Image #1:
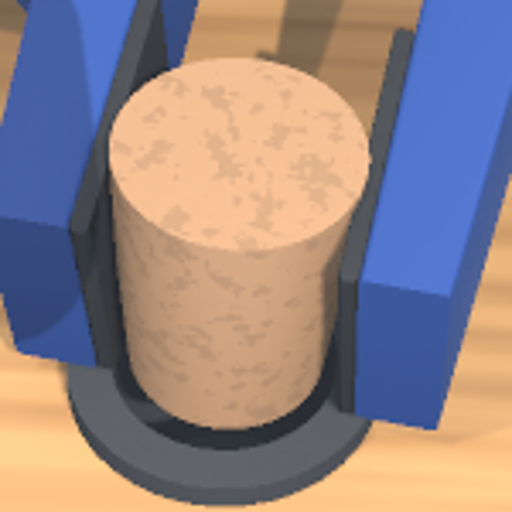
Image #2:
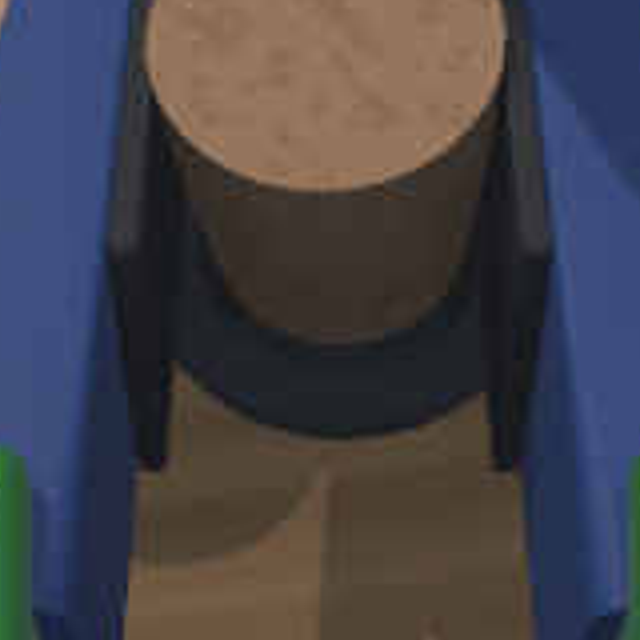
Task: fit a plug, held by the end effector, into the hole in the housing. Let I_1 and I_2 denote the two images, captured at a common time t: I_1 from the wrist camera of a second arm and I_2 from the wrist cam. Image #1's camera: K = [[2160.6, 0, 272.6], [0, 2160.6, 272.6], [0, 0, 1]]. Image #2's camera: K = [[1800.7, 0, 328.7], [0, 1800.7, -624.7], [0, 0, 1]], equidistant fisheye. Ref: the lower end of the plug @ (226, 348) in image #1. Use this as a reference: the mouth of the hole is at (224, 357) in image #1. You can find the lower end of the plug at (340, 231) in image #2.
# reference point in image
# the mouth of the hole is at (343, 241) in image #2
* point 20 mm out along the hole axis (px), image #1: (224, 184)
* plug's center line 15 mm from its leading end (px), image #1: (235, 222)
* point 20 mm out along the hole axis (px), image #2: (345, 74)
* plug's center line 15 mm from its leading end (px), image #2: (330, 109)
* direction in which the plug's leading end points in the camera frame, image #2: [0.04, 0.81, 0.59]
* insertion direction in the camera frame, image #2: [0.00, 0.81, 0.59]
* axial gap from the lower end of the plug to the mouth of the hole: 1.2 mm
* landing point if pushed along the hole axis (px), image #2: (340, 240)
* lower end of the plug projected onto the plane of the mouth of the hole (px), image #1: (226, 358)

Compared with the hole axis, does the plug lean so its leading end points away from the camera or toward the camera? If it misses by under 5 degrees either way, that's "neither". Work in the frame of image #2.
neither

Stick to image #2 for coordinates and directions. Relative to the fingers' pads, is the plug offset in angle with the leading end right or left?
right

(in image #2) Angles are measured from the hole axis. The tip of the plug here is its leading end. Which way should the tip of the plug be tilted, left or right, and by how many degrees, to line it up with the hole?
Left, 2 degrees

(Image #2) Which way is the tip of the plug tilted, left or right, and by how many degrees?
Right, 2 degrees
